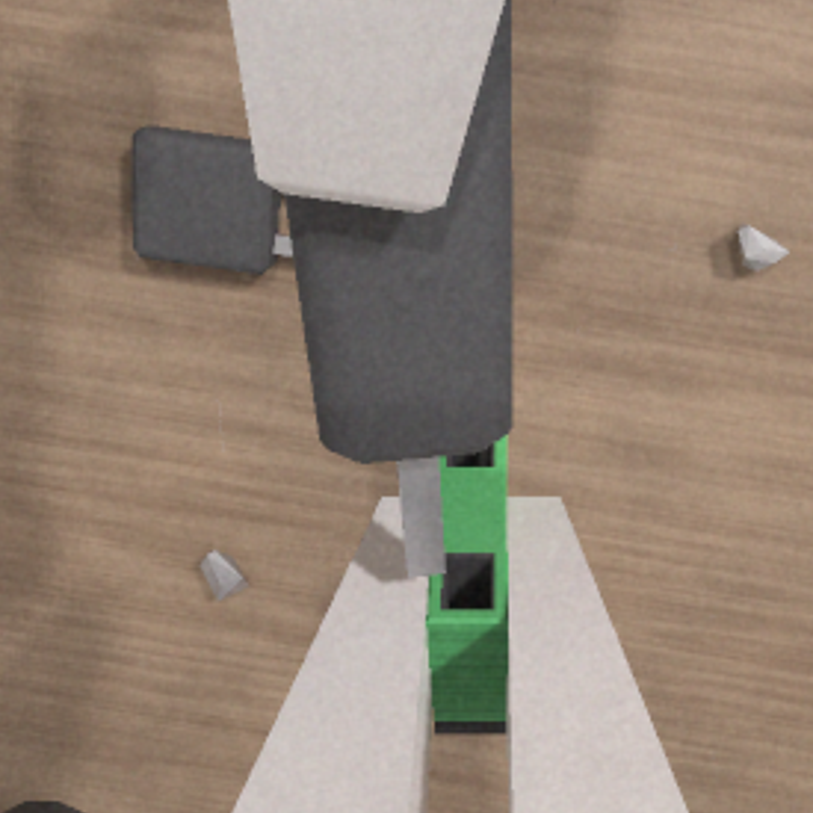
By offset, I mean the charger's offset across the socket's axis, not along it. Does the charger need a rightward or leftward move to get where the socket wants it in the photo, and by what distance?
Rightward, 6 mm
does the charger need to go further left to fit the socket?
no
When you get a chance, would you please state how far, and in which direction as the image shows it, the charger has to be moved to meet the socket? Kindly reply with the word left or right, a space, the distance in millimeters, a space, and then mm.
right 6 mm
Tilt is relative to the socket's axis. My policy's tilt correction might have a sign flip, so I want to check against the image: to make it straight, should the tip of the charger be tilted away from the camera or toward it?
The tip should be tilted away from the camera.
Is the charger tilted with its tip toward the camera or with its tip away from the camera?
It's tilted 8.2° with its tip toward the camera.
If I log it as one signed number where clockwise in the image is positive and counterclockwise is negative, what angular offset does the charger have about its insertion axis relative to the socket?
-8.0°
